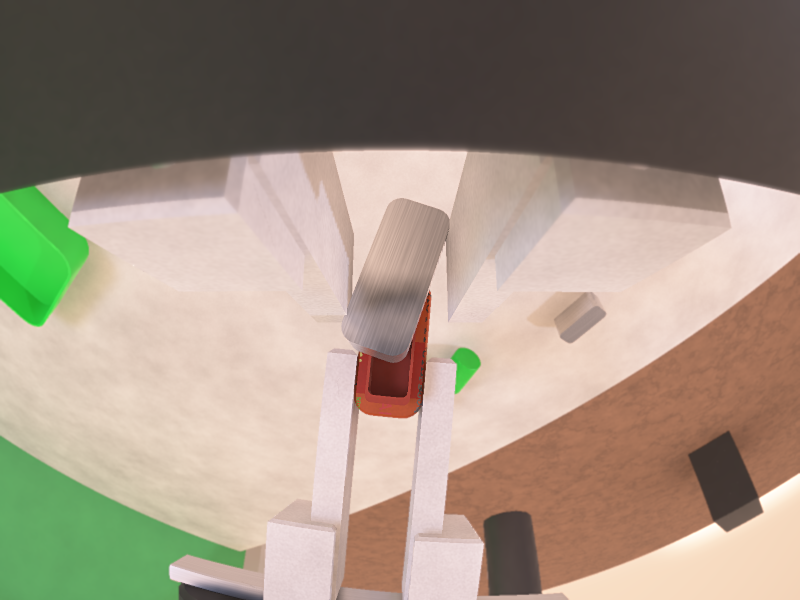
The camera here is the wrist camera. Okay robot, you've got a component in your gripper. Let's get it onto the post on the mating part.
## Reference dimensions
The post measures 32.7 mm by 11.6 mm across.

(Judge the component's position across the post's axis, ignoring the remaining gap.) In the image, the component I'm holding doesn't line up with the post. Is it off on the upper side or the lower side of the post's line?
upper

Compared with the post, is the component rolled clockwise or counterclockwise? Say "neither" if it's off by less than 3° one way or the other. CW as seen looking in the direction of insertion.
Clockwise

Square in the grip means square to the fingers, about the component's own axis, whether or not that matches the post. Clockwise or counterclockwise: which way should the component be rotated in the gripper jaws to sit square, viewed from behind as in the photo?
Counterclockwise

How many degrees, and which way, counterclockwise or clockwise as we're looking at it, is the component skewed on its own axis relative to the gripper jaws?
19 degrees clockwise

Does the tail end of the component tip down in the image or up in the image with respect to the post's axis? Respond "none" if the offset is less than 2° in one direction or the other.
none

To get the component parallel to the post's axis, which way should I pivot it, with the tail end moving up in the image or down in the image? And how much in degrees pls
Down, 1°

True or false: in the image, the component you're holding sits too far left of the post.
False

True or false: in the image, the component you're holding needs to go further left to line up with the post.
True

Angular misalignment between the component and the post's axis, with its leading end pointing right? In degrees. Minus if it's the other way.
0
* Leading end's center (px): [397, 291]
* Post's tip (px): [392, 341]
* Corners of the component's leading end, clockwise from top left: [392, 222], [446, 239], [402, 366], [345, 346]
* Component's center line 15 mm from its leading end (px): [397, 274]
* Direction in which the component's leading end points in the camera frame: [-0.01, 0.24, 0.97]

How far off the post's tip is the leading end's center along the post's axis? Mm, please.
Can't tell exactly from nearly end-on: about 0 to 5 mm. A side view would settle it.
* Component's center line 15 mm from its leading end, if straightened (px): [397, 275]
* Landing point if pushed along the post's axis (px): [397, 291]
